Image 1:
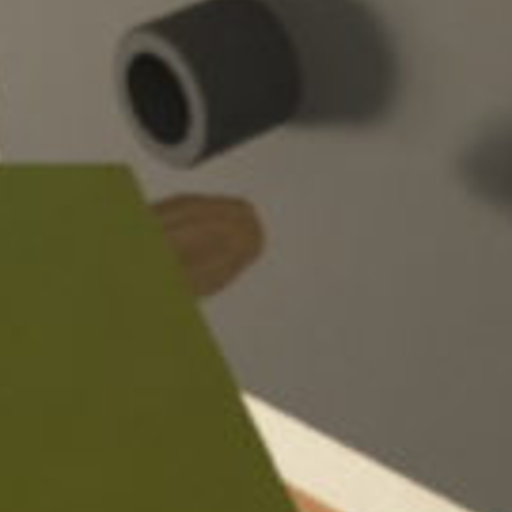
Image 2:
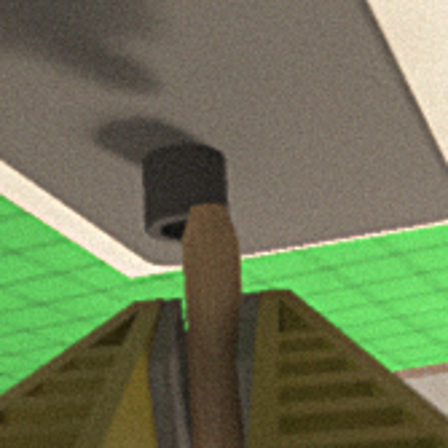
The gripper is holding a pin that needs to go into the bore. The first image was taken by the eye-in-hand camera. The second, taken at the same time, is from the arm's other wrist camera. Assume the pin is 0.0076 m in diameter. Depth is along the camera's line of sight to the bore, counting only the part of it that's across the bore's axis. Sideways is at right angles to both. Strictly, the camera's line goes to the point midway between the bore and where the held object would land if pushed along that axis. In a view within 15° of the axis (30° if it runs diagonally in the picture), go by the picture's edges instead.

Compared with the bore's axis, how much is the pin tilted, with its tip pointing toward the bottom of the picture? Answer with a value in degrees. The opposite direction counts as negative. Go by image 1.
7
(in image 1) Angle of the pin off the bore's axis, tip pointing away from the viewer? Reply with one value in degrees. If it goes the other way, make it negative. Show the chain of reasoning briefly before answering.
If it were straight, the pin would be seen about 54° from end-on
It's seen about 60° from end-on
Its back end leans 60 - 54 = 6° away from the viewer, so its tip points toward the viewer
Final answer: -6
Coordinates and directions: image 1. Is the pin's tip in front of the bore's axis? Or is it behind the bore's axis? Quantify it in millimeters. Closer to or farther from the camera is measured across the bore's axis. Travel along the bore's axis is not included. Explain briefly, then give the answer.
Image 1: tip at [246, 227], bore at [157, 98]
Image 2: tip at [208, 207], bore at [187, 230]
Let g be the gap along the axis, d the offset away from image 1's camera, and s the offset downward in image 1
s ≈ 11.6 mm
In image 1 it looks -2.4 mm out along the axis: 0.82 g + 0.57 d - 0.03 s = -2.4
In image 2 it looks 2.9 mm across the axis (right is positive): 0.77 d + 0.64 s = 2.9
Solving: g = 1.6 mm, d = -5.9 mm
Final answer: in front, 5.9 mm
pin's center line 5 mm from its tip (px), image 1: [191, 246]
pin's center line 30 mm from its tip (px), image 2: [222, 437]
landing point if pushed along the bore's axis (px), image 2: [207, 195]
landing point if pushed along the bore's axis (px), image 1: [262, 219]
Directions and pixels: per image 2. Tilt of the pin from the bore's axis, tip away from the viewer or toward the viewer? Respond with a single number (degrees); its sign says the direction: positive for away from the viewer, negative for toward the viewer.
-9
